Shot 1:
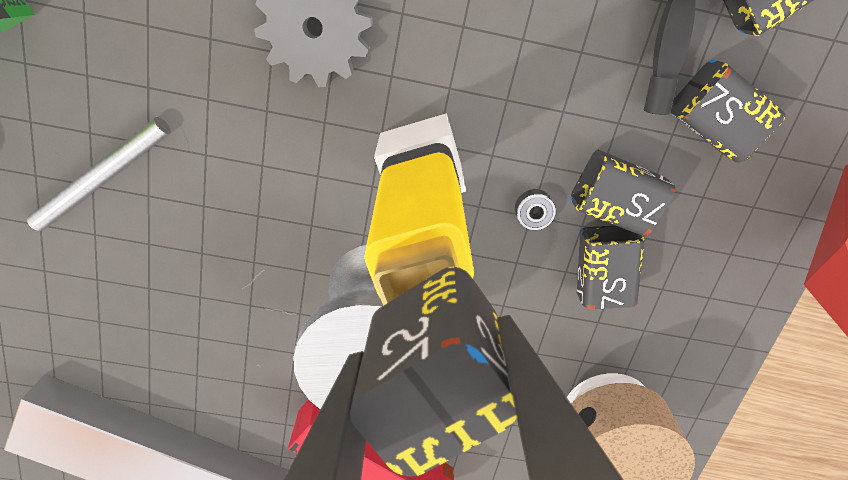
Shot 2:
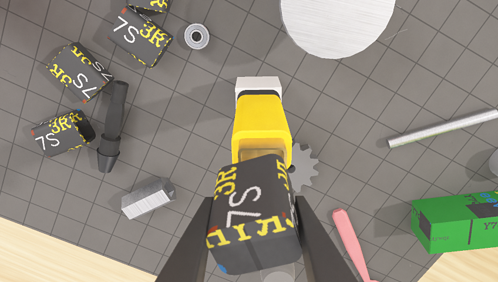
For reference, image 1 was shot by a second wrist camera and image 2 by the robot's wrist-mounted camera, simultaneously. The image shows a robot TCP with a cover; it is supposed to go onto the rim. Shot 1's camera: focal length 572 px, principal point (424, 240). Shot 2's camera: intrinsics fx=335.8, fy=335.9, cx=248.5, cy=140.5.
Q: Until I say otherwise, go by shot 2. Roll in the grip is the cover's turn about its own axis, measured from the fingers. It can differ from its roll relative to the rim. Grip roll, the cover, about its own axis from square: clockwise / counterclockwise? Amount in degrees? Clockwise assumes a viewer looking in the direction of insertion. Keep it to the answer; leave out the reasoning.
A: 18° counterclockwise
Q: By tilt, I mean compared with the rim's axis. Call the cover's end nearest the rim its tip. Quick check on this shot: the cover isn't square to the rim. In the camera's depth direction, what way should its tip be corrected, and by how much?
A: Away from the camera, 6°
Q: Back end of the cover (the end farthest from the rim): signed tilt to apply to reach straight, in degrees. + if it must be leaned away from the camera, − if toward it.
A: -6°
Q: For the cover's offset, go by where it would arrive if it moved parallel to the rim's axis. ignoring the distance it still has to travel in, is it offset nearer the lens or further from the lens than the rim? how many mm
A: nearer the lens, 0.6 mm
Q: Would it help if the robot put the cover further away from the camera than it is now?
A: Yes
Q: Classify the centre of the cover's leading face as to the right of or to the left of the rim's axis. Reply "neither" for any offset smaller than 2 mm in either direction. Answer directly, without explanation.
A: Left
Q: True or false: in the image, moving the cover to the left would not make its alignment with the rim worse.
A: False
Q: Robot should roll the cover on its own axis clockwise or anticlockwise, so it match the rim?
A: clockwise
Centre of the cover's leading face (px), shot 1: (434, 321)
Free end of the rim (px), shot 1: (419, 287)
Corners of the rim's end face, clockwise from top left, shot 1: (371, 274), (451, 253), (466, 300), (388, 320)
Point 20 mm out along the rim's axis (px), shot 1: (418, 338)
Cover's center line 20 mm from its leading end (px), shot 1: (433, 374)
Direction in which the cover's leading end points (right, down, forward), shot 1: [0.02, -0.33, 0.94]
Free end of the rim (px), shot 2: (262, 163)
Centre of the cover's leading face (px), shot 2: (254, 180)
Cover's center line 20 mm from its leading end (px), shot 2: (254, 219)
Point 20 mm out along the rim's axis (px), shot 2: (264, 189)
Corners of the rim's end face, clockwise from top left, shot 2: (237, 148), (287, 147), (286, 177), (238, 178)
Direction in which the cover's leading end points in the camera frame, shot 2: [0.02, -0.48, 0.88]
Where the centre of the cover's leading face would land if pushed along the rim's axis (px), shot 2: (254, 162)
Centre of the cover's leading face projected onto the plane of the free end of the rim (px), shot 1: (433, 286)
